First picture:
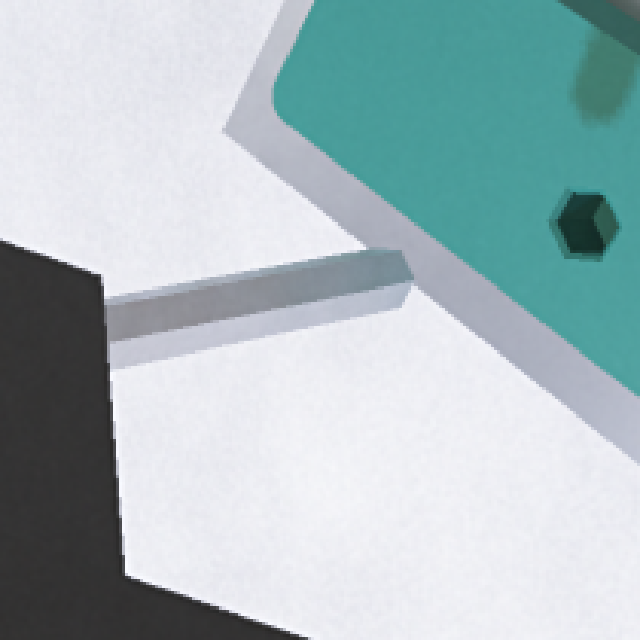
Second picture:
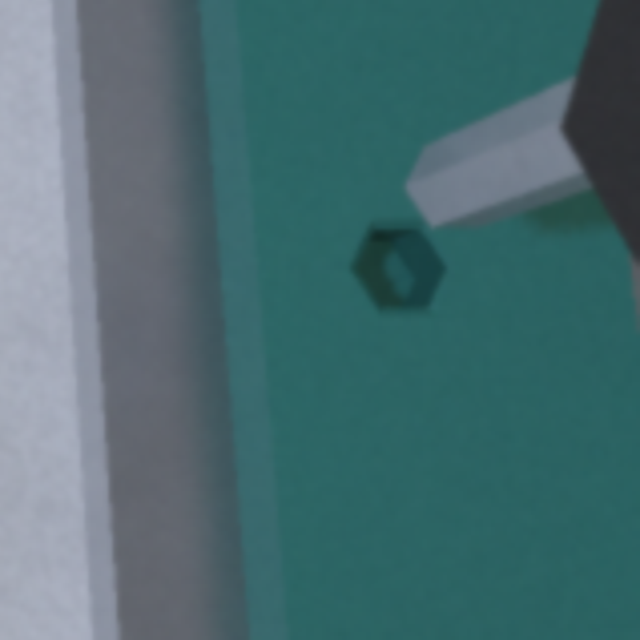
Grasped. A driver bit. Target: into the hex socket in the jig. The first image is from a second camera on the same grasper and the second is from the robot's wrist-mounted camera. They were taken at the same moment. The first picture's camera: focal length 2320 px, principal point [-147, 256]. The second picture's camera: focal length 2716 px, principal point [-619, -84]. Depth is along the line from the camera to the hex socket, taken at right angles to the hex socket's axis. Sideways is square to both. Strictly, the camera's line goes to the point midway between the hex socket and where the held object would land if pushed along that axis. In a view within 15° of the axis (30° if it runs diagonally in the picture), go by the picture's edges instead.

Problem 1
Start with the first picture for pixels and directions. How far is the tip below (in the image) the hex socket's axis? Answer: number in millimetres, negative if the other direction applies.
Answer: 3

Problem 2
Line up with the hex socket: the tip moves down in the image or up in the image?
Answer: up
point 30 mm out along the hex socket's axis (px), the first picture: [385, 243]

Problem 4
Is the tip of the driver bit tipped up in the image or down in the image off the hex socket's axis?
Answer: up

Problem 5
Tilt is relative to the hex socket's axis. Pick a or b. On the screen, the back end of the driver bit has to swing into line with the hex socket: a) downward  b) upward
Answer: b
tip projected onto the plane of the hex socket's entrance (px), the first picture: [541, 259]

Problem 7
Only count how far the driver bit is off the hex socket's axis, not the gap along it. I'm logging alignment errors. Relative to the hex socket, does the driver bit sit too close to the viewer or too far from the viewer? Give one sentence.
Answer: It sits too far from the viewer.

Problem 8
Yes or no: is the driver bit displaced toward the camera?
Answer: No
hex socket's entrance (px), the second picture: [403, 267]
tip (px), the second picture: [450, 187]
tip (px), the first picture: [389, 277]
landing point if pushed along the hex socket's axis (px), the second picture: [325, 241]
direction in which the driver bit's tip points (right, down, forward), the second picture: [0.06, 0.23, 0.97]
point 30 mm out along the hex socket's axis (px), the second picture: [585, 200]
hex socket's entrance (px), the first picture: [584, 224]
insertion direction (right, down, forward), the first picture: [0.75, -0.06, 0.66]
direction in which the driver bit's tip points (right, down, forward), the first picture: [0.75, -0.11, 0.66]

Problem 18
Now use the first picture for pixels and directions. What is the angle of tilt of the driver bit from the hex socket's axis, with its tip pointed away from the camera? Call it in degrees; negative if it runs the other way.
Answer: 0

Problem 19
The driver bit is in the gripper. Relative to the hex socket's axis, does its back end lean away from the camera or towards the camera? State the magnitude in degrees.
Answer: 0°
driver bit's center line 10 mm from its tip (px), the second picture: [507, 164]
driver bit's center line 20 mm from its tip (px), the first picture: [239, 307]

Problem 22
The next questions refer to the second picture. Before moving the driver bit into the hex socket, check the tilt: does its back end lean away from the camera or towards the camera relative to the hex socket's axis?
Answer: towards
